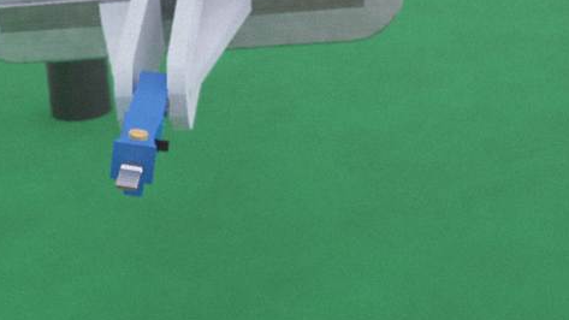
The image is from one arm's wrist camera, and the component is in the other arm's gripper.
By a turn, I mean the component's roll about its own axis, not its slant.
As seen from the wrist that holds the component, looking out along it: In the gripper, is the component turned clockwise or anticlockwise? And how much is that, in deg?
anticlockwise, 12 deg
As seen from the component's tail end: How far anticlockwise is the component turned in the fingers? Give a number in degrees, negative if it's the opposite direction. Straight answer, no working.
+12
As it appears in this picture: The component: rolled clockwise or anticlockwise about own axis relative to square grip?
clockwise
